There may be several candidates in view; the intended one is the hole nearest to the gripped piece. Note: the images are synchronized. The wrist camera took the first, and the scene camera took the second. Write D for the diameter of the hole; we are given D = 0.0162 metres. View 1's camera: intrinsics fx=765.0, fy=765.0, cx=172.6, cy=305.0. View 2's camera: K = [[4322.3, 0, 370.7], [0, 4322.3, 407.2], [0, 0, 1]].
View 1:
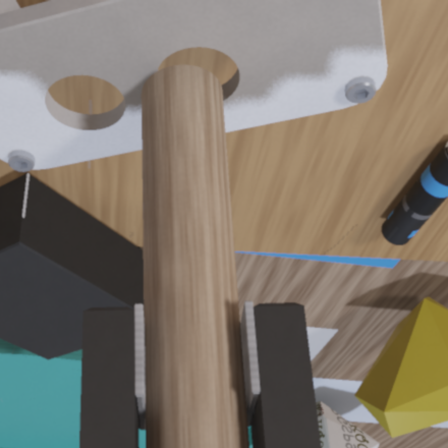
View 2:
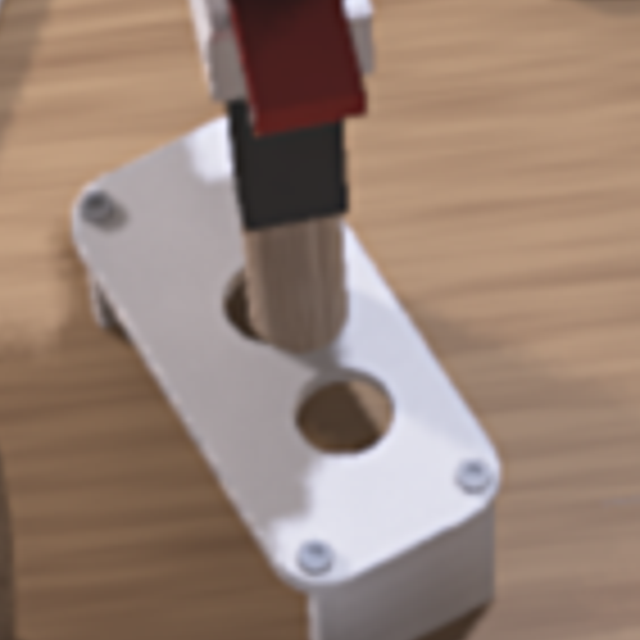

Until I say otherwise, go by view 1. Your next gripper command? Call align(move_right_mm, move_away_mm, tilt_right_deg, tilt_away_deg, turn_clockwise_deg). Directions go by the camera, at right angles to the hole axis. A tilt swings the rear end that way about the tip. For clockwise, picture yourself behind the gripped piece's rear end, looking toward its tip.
align(3.1, -3.8, -2, 0, 0)
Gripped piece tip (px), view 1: (181, 94)
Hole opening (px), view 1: (197, 78)
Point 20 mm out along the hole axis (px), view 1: (198, 162)
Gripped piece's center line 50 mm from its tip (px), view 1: (191, 322)
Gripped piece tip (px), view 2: (300, 310)
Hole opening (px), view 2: (272, 300)
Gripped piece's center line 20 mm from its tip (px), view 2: (293, 243)
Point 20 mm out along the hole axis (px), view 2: (267, 237)
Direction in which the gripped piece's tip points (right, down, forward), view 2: [0.03, 0.51, 0.86]
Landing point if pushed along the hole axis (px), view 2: (300, 312)
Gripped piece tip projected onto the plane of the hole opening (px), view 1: (181, 92)
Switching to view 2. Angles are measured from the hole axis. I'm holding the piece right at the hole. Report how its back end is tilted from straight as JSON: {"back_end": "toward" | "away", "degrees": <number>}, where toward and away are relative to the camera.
{"back_end": "away", "degrees": 2}
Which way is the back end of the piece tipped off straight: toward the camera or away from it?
The back end is tipped away from the camera.
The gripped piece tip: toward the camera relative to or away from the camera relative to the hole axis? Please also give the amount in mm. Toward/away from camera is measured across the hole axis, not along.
Toward, 2.6 mm
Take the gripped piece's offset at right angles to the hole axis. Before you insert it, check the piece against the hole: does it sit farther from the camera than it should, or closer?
Closer
